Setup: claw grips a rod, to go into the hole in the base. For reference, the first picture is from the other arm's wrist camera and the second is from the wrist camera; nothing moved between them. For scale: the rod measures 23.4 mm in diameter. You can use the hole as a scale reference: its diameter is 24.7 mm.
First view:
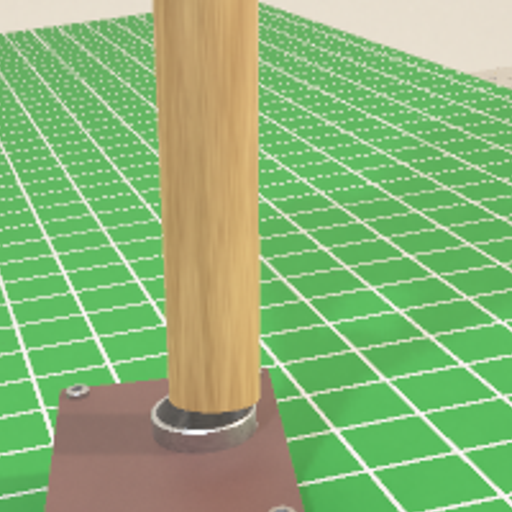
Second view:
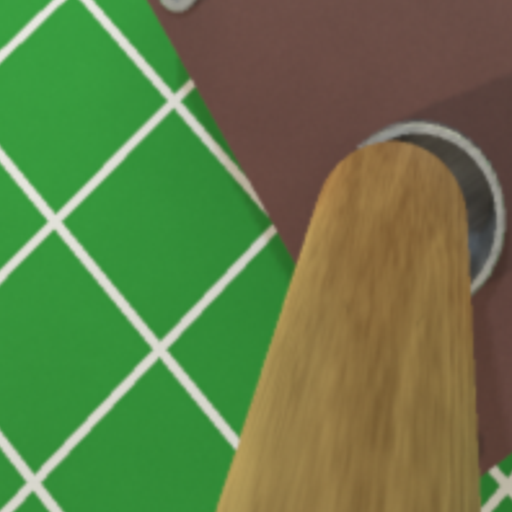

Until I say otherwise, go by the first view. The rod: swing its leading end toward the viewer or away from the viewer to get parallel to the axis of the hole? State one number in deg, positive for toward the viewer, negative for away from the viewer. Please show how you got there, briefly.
If it were straight, the rod would be seen about 65° from end-on
It's seen about 71° from end-on
Its rear end leans 71 - 65 = 6° away from the viewer, so its leading end points toward the viewer
=> -6
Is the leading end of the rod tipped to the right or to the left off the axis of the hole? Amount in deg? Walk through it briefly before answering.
Leading end at (214, 397)
50 mm back along its center line: (209, 195)
If it were straight, that would be at (197, 201)
The difference has a component of 13.4 px to the right
At about 4.24 px/mm, that's 13.4 / 4.24 = 3.2 mm
Its rear end leans asin(3.2 / 50) = 4° that way, so its leading end points to the left
=> 4 degrees left
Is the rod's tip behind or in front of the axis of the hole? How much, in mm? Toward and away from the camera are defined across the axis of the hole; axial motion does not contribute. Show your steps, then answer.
Leading end at (214, 397), hole at (202, 408)
Gap along the axis ≈ 3.7 mm
Pushed straight in, it lands at (215, 410)
Its miss has a component of 3.6 px toward the viewer
Scale that way ≈ 1.65 px/mm
Offset = 3.6 / 1.65 = 2.2 mm
=> 2.2 mm in front
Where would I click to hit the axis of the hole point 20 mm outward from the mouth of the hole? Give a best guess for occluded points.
(195, 335)
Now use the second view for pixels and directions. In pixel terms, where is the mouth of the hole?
(417, 218)
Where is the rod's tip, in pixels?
(391, 222)
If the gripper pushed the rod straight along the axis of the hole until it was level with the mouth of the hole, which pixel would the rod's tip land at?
(392, 218)
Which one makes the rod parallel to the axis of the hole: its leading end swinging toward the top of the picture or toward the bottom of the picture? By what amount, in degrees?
7 degrees down
